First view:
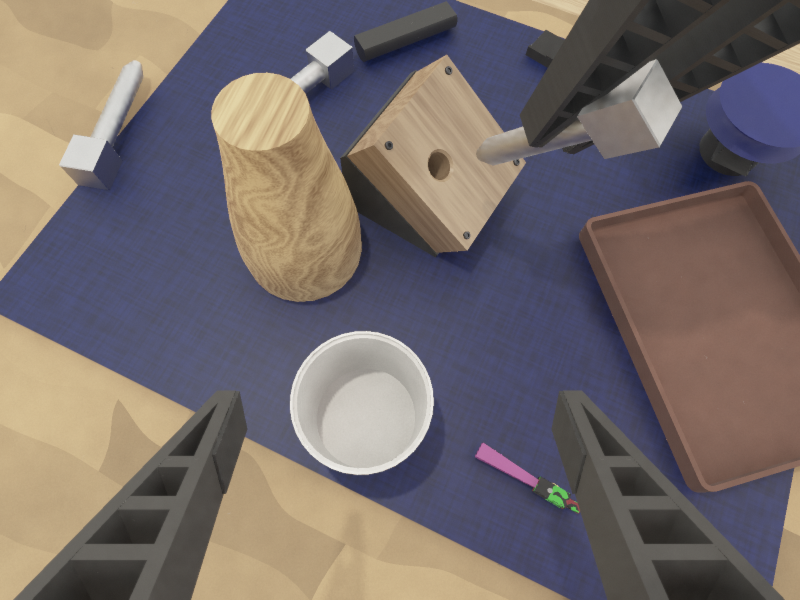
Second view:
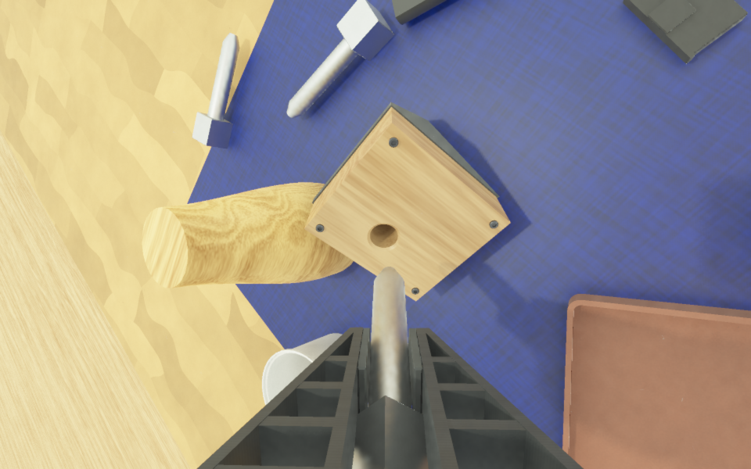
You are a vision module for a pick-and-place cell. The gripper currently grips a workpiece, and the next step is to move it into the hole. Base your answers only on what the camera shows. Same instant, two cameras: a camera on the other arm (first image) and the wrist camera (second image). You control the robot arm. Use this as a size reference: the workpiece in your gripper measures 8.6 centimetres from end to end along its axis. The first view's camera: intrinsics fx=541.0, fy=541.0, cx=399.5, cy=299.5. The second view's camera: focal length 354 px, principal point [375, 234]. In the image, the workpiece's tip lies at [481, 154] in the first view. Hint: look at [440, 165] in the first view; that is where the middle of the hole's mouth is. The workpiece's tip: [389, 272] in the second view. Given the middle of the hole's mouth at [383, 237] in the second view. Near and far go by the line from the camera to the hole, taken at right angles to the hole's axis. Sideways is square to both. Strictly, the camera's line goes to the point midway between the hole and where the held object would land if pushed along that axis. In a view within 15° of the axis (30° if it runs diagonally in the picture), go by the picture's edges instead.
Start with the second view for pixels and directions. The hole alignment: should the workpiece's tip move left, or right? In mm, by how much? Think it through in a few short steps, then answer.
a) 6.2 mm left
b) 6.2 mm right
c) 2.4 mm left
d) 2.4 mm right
Tip at [389, 272], hole at [383, 237]
Gap along the axis ≈ 27.1 mm
Pushed straight in, it lands at [388, 236]
Its miss has a component of 5.0 px right
Scale that way ≈ 2.08 px/mm
Offset = 5.0 / 2.08 = 2.4 mm
Answer: c
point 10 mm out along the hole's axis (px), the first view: [453, 161]
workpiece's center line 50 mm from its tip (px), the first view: [570, 128]
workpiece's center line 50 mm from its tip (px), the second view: [389, 378]
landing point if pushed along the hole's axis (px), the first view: [444, 165]
